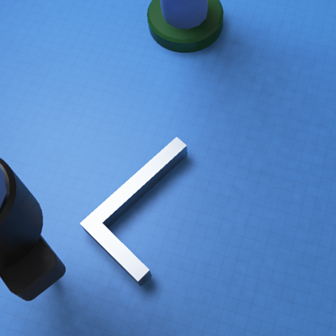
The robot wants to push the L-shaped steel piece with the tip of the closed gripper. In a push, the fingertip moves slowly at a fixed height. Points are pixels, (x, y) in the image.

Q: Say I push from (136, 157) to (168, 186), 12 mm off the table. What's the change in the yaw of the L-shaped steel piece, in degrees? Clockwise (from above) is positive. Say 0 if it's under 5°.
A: 26
